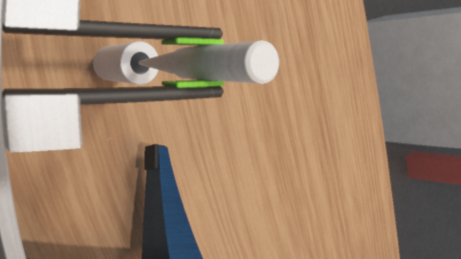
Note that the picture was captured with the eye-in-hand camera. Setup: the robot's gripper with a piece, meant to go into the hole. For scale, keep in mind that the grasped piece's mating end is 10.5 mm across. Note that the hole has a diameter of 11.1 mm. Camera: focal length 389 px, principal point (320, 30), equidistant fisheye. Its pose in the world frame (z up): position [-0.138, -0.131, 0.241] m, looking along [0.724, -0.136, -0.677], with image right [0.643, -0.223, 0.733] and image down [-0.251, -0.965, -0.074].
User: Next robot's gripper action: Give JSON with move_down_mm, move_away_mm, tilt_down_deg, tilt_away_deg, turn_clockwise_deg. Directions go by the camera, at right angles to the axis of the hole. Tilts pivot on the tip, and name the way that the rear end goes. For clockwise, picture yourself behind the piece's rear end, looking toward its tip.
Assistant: {"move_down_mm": 0.1, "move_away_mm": 0.0, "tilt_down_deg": 0, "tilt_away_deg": 0, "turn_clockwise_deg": 0}

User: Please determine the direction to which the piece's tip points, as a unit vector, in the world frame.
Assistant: [0.00, 0.01, -1.00]

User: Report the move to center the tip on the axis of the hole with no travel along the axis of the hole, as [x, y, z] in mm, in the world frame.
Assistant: [0.0, -0.1, 0.0]

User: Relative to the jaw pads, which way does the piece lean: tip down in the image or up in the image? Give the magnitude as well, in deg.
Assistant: 0°

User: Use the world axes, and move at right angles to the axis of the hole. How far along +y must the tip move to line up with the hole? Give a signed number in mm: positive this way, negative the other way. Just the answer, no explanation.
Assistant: -0.1
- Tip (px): (140, 62)
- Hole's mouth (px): (140, 63)
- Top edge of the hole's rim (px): (140, 51)
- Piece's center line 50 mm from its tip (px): (186, 62)
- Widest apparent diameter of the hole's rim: 23 px
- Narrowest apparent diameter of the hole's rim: 20 px
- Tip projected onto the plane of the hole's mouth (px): (140, 62)
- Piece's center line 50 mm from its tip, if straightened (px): (186, 62)
